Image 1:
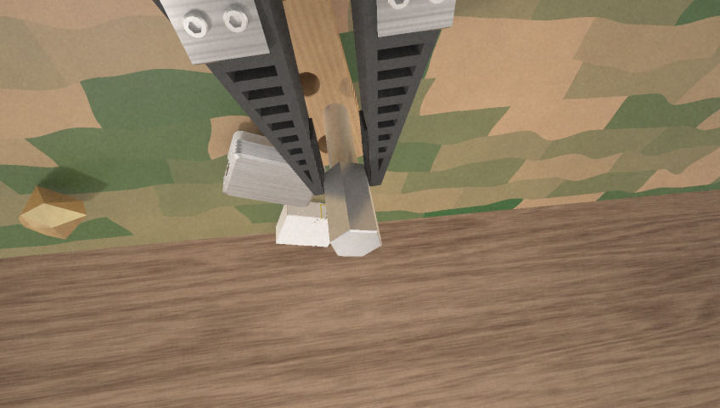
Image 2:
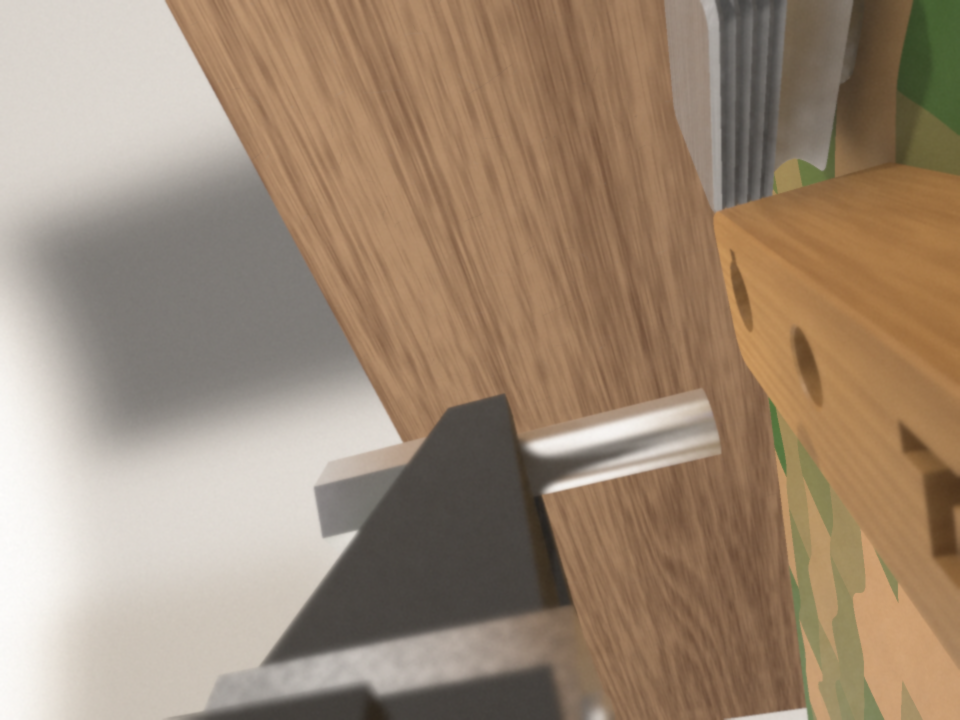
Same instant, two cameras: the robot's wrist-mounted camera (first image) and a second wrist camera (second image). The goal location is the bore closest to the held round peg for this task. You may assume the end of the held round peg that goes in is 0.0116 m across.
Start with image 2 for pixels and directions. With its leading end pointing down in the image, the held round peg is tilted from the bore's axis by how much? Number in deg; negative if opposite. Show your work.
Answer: Leading end at (710, 420)
50 mm back along its center line: (439, 485)
If it were straight, that would be at (440, 482)
The difference has a component of 2.8 px down in the image
At about 5.42 px/mm, that's 2.8 / 5.42 = 0.5 mm
Its rear end leans asin(0.5 / 50) = 1° that way, so its leading end points up in the image
=> -1

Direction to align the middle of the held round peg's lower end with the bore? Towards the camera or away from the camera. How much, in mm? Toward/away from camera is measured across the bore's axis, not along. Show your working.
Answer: Image 2: leading end at (710, 420), bore at (805, 367)
Image 1: leading end at (335, 113), bore at (306, 85)
Let g be the gap along the axis, d the offset away from image 2's camera, and s the offset downward in image 2
s ≈ 4.9 mm
In image 2 it looks 16.8 mm out along the axis: 0.98 g + 0.22 d = 16.8
In image 1 it looks 12.0 mm across the axis (right is positive): 0.66 d + 0.75 s = 12.0
Solving: g = 14.3 mm, d = 12.6 mm
=> towards, 12.6 mm

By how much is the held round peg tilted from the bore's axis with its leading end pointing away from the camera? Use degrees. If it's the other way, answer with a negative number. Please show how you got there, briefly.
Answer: If it were straight, the held round peg would be seen about 85° from end-on
It's seen about 84° from end-on
Its rear end leans 85 - 84 = 1° towards the camera, so its leading end points away from the camera
=> 1
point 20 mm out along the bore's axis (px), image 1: (309, 111)
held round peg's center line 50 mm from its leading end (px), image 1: (348, 196)
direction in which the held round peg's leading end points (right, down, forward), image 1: [-0.15, -0.78, 0.61]
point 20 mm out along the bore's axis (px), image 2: (673, 398)
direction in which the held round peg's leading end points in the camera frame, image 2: [0.95, -0.26, -0.18]
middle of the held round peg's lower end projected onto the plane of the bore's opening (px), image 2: (797, 401)
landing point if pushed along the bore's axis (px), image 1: (332, 94)

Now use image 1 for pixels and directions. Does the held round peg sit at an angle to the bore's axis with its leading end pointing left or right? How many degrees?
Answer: 0°

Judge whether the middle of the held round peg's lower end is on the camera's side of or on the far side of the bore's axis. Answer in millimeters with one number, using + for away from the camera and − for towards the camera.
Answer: 6.9
